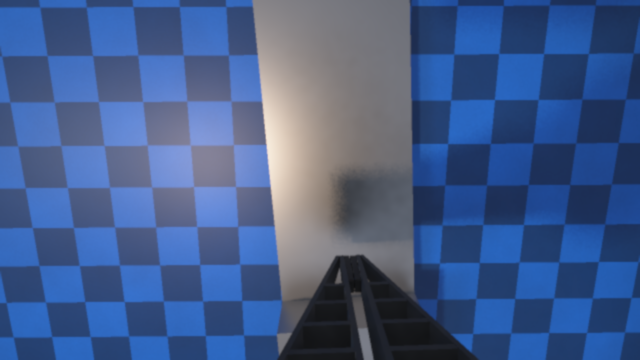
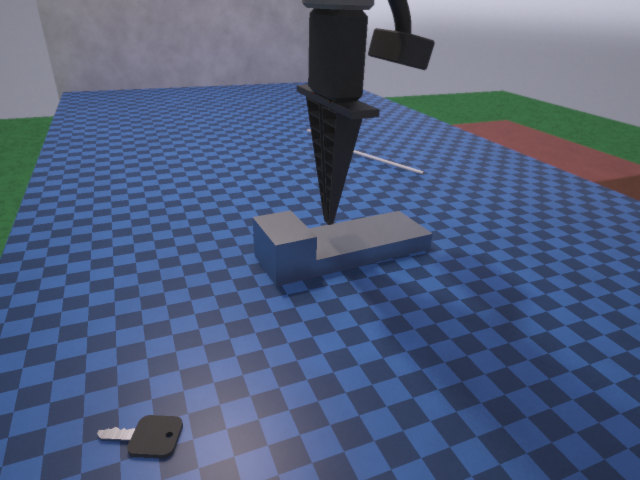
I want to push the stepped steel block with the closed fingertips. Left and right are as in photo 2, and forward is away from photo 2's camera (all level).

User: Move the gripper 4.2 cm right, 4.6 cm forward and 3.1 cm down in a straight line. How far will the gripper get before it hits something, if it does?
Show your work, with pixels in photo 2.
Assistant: Path of the gripper's tip: (328, 222) to (367, 230)
Height above the table: 3.6 cm to 0.6 cm
After 4.3 cm, a finger hits the stepped steel block at (356, 227).
Answer: About 4.3 cm
